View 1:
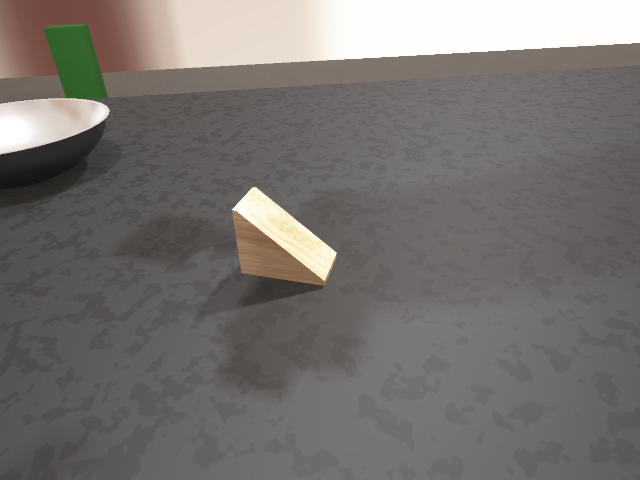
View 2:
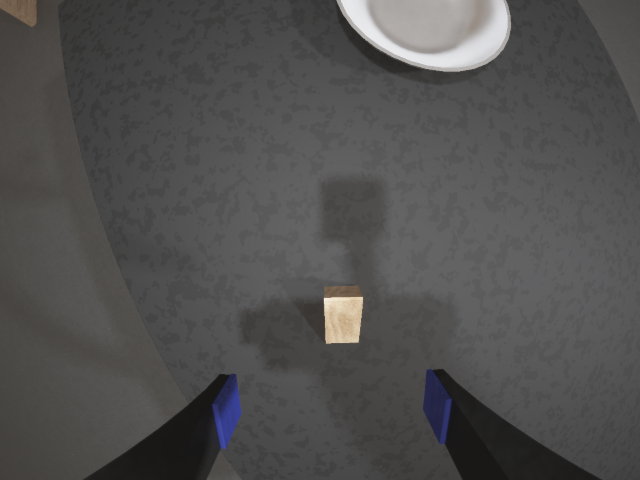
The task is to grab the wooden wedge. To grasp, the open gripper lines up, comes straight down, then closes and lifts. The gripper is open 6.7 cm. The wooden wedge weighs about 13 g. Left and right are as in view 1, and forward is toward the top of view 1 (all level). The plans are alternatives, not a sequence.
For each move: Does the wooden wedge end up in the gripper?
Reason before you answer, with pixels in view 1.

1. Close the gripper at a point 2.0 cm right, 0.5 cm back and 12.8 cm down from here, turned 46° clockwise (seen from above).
Open fingertips: (240, 285) and (362, 244)
Their height above the table: 0.8 cm
Way in: clear.
The fingers overlap it by 1.7 cm from their tips.
They meet a corner or a slope.
That's too steep for friction to hold.
Answer: No

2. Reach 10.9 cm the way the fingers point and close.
Open fingertips: (231, 265) and (285, 194)
Their height above the table: 2.8 cm
Way in: clear.
The fingers overlap it by 0.8 cm from their tips.
Width at the pads: 2.5 cm
Once gripped, the pads press on it about 5° from head-on.
Weight: about 13 g
Center of mass: (276, 243), 0.8 cm horizontally from the middle of where it's gripped
The pads can hold that.
Answer: Yes

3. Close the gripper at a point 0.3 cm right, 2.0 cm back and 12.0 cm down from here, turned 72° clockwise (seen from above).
Open fingertips: (190, 271) and (338, 264)
Their height above the table: 1.7 cm
Way in: clear.
Between the pads: nothing. They close 0.3 cm to the side of it.
Answer: No

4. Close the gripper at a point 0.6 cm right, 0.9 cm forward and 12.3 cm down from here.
Open fingertips: (251, 280) and (297, 210)
Their height above the table: 1.3 cm
Way in: clear.
The fingers overlap it by 1.9 cm from their tips.
Width at the pads: 2.4 cm
Once gripped, the pads press on it head-on.
Weight: about 13 g
Center of mass: (276, 243), 0.1 cm horizontally from the middle of where it's gripped
The pads can hold that.
Answer: Yes

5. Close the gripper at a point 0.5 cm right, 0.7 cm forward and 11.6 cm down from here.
Open fingertips: (247, 268) and (295, 199)
Their height above the table: 2.1 cm
Way in: clear.
The fingers overlap it by 1.2 cm from their tips.
Width at the pads: 2.4 cm
Once gripped, the pads press on it head-on.
Weight: about 13 g
Center of mass: (276, 243), 0.2 cm horizontally from the middle of where it's gripped
The pads can hold that.
Answer: Yes

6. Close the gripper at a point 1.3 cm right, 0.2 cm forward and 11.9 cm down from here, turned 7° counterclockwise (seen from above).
Open fingertips: (275, 282) and (304, 208)
Their height above the table: 1.7 cm
Way in: clear.
The fingers overlap it by 0.9 cm from their tips.
Width at the pads: 2.5 cm
Once gripped, the pads press on it about 5° from head-on.
Weight: about 13 g
Center of mass: (276, 243), 0.5 cm horizontally from the middle of where it's gripped
The pads can hold that.
Answer: Yes
